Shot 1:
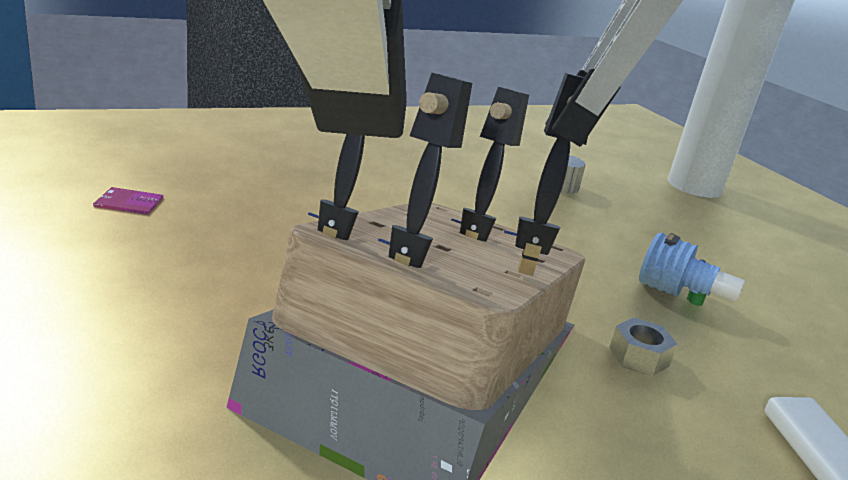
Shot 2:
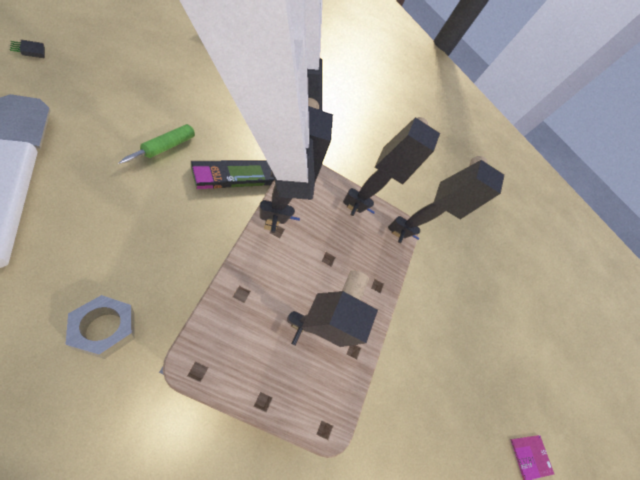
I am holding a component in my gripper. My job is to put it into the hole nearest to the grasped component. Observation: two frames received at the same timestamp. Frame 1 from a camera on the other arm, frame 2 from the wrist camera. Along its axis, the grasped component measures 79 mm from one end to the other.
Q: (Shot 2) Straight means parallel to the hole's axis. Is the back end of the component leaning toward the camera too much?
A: No

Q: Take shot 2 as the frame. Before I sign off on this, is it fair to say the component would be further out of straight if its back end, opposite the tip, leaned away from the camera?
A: Yes

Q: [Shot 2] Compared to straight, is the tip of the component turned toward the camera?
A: Yes

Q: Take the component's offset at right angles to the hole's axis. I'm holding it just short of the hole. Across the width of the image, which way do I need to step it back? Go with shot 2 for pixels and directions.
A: To the right.

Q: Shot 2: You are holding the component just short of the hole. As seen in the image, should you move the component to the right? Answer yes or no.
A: Yes

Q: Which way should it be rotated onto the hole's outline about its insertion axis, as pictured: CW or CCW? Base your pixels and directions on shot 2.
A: CW

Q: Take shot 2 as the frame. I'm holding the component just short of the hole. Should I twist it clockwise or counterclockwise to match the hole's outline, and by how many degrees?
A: Clockwise, 19 degrees.

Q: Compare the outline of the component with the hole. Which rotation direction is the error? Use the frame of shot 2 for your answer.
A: Counterclockwise
